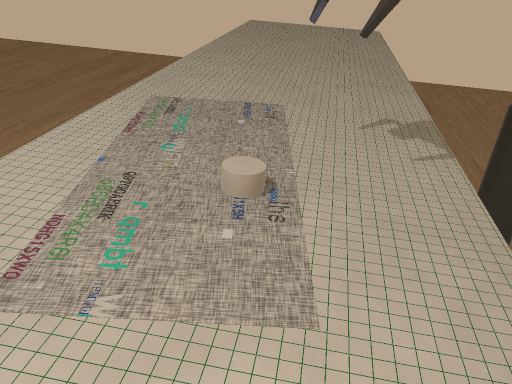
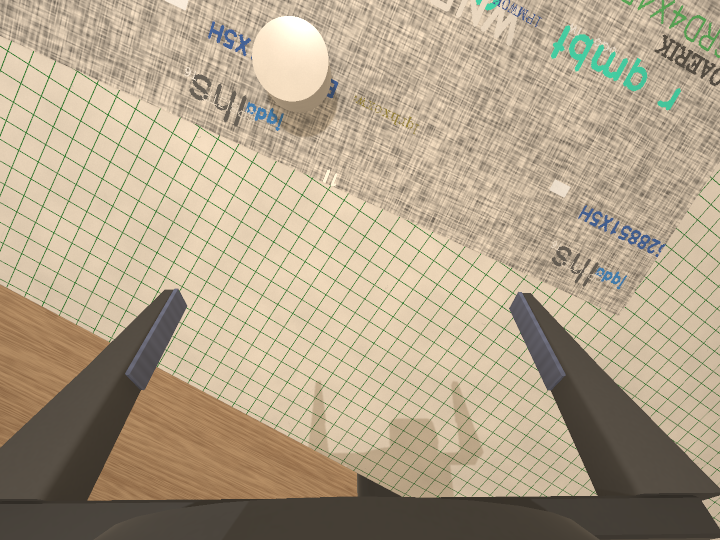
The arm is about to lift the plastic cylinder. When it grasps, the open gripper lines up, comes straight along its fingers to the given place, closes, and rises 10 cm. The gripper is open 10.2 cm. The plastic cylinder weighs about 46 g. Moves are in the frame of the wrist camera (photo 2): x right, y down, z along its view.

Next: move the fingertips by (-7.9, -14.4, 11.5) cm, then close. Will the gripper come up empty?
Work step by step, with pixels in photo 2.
Open fingertips: (162, 68) and (314, 72)
Their height above the table: 1.6 cm
Way in: a finger hits the plastic cylinder at (314, 84).
Answer: Yes
